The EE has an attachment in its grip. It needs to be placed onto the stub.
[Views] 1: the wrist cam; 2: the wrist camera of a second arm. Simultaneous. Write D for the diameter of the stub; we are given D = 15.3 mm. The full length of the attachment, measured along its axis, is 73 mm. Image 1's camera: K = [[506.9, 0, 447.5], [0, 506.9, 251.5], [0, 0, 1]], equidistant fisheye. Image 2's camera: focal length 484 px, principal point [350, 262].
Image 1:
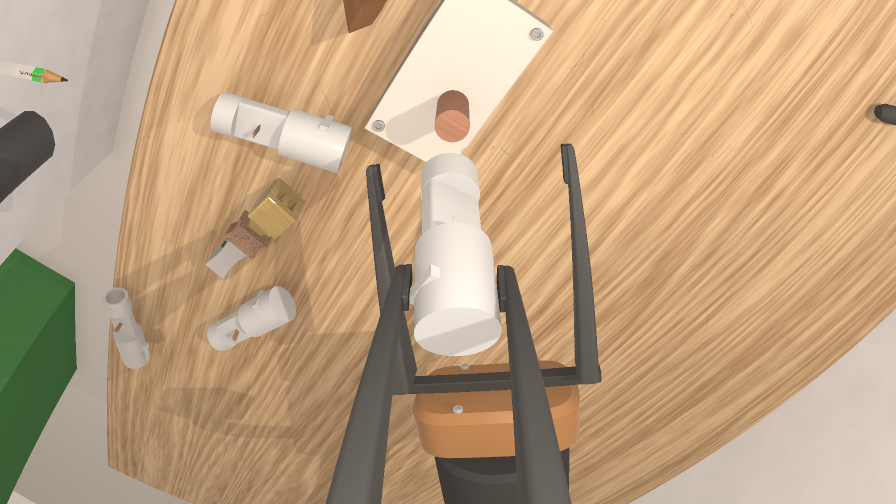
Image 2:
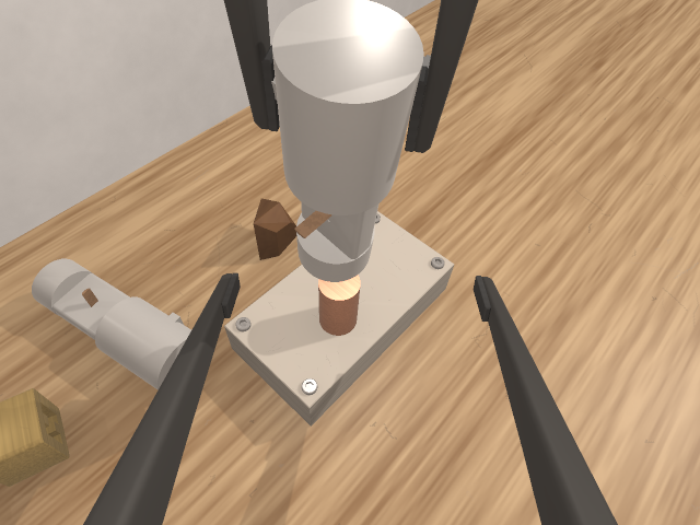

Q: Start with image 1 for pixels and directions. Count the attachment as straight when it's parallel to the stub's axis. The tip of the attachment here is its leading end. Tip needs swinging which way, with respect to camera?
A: Away from the camera.
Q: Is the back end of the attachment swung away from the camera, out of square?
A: Yes
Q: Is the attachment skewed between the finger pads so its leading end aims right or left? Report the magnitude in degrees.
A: left, 3 degrees
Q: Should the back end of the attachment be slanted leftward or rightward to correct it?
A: It should be slanted leftward.
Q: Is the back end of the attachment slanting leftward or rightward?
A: It slants rightward.
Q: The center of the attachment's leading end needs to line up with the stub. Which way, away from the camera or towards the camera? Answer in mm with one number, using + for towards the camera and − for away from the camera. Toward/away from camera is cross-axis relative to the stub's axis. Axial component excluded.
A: 8.2
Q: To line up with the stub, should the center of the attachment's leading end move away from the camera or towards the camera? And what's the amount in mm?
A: towards, 8.2 mm
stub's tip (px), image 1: [452, 126]
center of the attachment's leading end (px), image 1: [449, 175]
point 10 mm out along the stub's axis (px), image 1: [451, 135]
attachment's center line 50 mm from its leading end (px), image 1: [454, 272]
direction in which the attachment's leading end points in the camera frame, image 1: [-0.03, -0.73, 0.68]
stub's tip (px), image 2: [339, 282]
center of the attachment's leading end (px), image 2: [334, 249]
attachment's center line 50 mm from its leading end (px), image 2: [342, 139]
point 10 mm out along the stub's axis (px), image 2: [340, 266]
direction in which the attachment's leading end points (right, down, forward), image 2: [-0.06, 0.44, 0.89]
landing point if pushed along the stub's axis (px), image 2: [333, 300]
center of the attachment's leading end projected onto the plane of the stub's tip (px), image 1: [450, 143]
